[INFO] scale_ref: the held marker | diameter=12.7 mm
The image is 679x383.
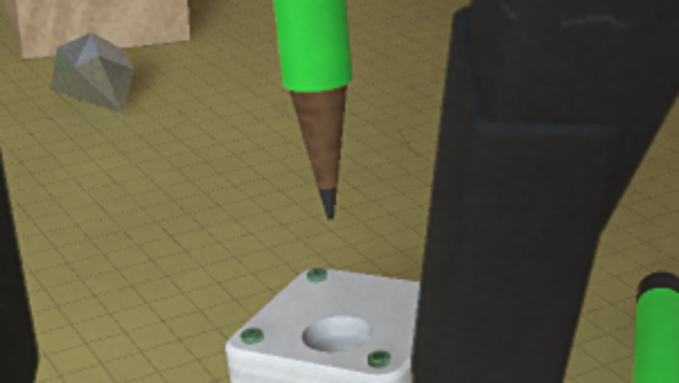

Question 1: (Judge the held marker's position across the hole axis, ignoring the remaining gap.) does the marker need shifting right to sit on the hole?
no
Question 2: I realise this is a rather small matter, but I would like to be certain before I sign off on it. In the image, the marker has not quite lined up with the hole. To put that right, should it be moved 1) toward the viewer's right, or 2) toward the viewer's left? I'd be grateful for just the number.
2
